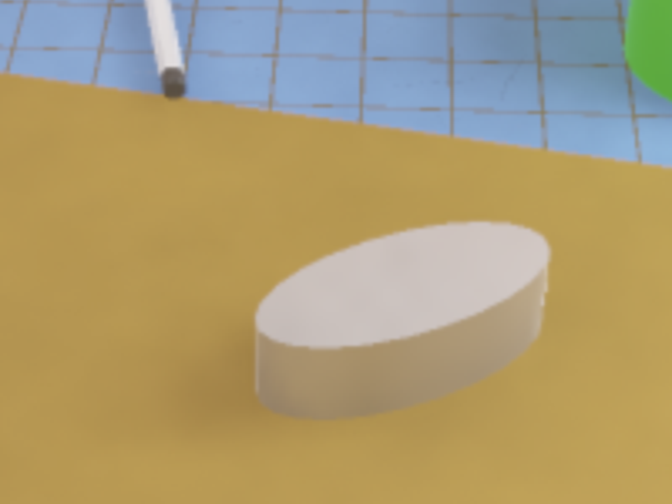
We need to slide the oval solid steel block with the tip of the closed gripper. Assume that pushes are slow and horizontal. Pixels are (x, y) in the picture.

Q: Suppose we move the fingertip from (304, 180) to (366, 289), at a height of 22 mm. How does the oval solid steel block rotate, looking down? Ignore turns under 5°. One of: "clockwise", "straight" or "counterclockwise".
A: counterclockwise
